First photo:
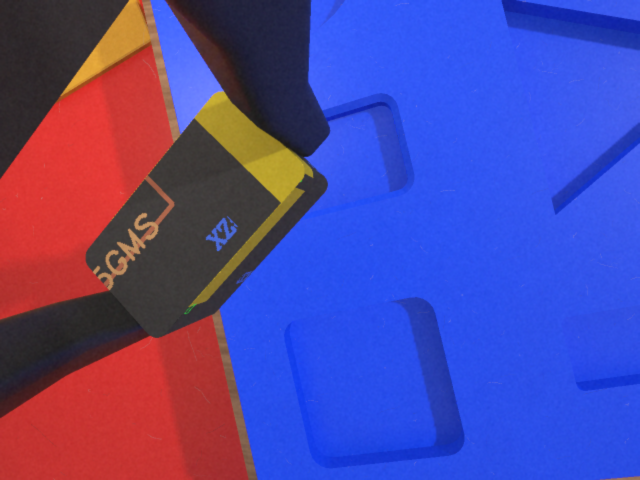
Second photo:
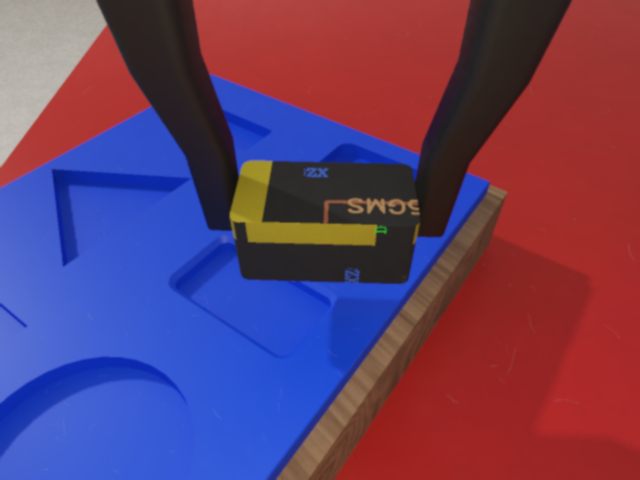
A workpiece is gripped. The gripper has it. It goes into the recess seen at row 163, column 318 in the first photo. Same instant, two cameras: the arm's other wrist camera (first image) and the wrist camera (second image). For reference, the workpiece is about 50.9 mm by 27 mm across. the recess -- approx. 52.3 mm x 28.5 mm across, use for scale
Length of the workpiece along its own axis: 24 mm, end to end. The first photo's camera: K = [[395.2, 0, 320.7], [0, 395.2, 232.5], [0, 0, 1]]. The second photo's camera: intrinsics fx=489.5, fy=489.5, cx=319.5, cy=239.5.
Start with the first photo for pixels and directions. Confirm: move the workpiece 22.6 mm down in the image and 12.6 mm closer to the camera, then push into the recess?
Not yet. That move goes the wrong way. Turn the workpiece 33 degrees clockwise, as seen from its back end. Move the workpiece 22.6 mm up in the image and 12.6 mm closer to the camera. Then slide it straight in.
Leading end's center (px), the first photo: x=235, y=219
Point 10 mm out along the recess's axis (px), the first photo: x=311, y=158
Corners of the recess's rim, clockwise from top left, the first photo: x=234, y=143, x=388, y=96, x=410, y=186, x=253, y=226
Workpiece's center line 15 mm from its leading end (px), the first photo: x=208, y=218
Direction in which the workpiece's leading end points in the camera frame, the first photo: [0.21, -0.01, 0.98]
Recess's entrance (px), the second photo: x=251, y=289
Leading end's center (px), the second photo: x=325, y=249
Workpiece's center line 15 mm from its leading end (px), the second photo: x=325, y=214
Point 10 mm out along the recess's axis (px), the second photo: x=248, y=271
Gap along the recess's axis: 23.0 mm
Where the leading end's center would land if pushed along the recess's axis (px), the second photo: x=324, y=294
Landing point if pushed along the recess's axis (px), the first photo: x=264, y=220

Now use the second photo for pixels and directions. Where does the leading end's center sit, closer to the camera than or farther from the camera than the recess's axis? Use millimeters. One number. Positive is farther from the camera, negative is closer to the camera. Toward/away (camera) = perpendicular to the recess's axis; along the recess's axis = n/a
-4.4

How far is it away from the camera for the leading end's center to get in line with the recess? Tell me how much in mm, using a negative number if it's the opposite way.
+4.4
